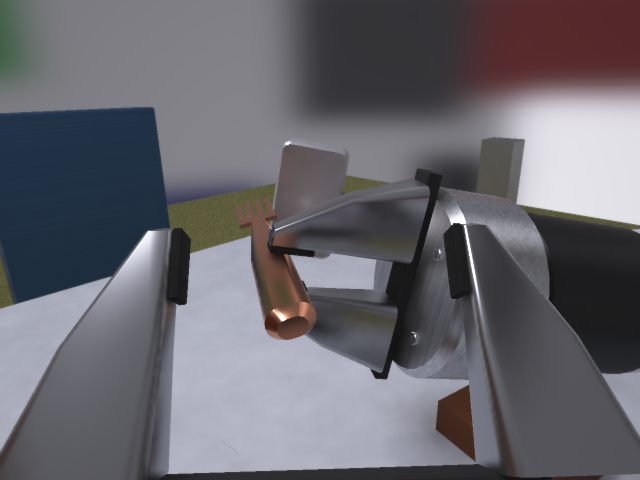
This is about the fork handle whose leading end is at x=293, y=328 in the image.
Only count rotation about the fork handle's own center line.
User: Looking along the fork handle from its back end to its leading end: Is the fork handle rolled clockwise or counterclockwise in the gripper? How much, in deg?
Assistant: clockwise, 24°
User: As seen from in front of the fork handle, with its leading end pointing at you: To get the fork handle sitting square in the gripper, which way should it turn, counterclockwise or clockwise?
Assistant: clockwise
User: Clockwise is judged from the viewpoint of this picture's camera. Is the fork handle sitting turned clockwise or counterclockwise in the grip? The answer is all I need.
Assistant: counterclockwise
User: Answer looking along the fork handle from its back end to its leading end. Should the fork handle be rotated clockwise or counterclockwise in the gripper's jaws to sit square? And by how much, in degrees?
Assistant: counterclockwise, 24°
